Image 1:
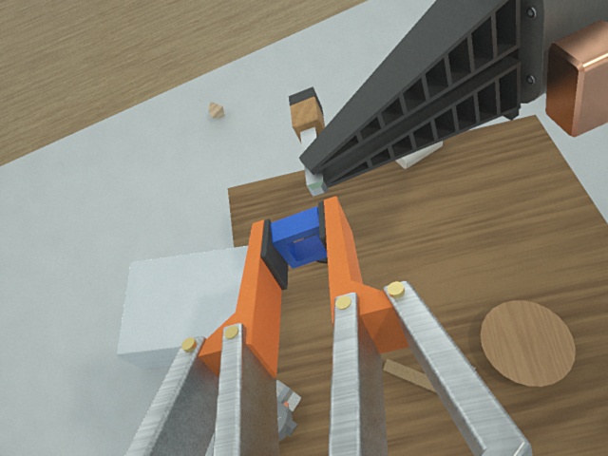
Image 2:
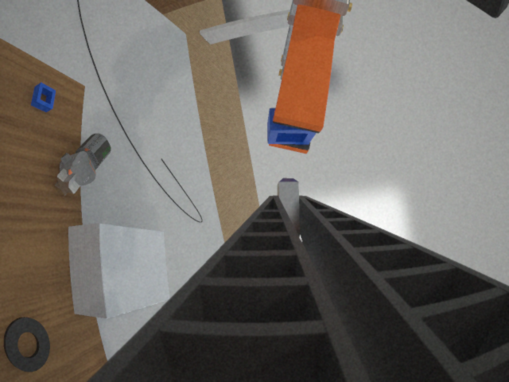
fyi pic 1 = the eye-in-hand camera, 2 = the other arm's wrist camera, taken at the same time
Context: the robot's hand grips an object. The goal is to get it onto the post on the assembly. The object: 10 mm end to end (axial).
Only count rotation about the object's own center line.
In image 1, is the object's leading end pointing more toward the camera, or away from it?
away
